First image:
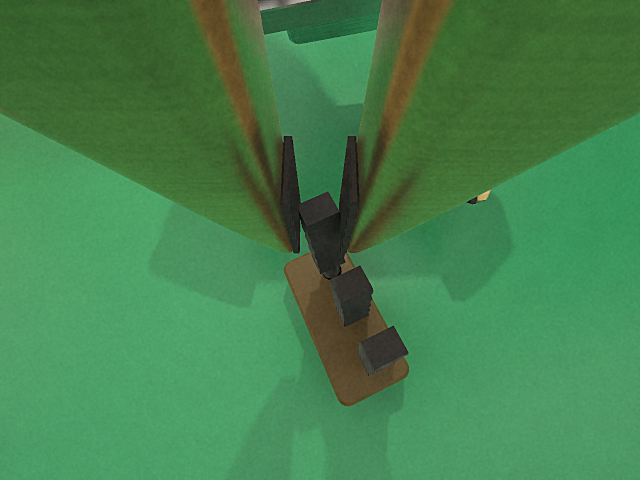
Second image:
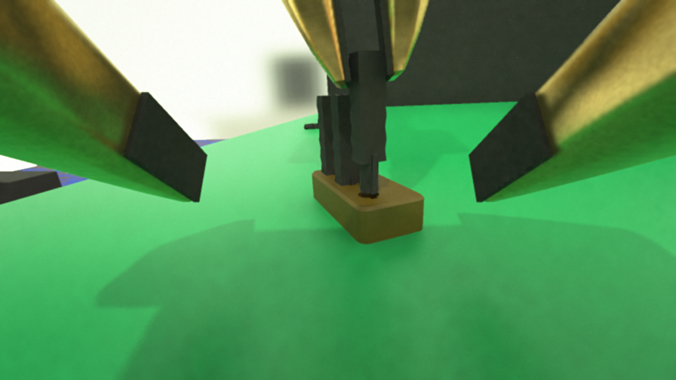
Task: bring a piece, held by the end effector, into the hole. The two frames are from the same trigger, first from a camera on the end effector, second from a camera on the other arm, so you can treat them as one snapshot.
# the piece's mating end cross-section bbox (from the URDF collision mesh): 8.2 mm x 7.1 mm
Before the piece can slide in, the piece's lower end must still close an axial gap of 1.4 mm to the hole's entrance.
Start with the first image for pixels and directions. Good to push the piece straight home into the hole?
Yes. It's lined up and straight, so slide it straight in.
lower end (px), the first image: (330, 270)
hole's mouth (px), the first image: (331, 270)
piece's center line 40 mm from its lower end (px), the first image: (320, 222)
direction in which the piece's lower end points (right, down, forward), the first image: [0.10, 0.43, 0.90]
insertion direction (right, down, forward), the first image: [0.11, 0.43, 0.90]
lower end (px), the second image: (369, 190)
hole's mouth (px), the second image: (368, 194)
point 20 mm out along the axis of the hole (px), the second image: (367, 141)
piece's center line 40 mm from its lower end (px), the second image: (367, 78)
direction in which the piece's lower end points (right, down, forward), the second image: [0.05, 0.94, 0.32]
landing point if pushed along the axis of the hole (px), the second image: (369, 194)
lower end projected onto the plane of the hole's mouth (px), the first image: (331, 271)
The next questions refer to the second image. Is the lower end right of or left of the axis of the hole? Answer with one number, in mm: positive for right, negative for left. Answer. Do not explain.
+0.3
